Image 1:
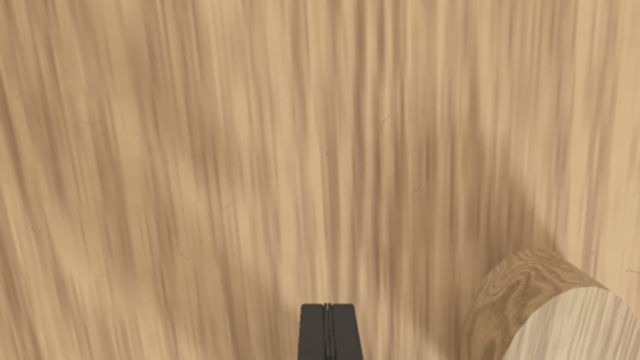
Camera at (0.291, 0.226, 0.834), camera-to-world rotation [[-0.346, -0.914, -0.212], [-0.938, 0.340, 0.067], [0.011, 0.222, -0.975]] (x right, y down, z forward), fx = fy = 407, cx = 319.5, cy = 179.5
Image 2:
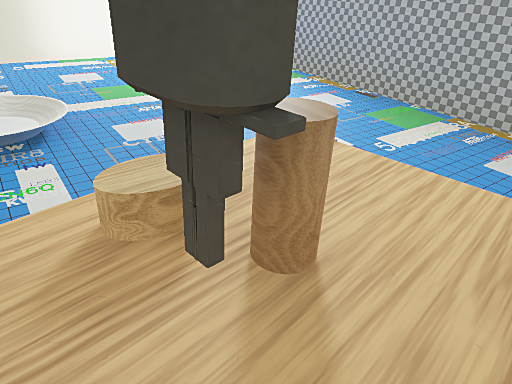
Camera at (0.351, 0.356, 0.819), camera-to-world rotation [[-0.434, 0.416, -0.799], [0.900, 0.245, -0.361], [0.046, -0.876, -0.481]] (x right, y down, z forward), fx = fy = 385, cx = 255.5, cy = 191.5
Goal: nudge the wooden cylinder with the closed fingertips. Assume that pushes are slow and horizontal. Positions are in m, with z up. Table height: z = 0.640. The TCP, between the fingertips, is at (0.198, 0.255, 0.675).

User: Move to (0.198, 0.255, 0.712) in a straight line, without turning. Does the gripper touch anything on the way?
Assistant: No.
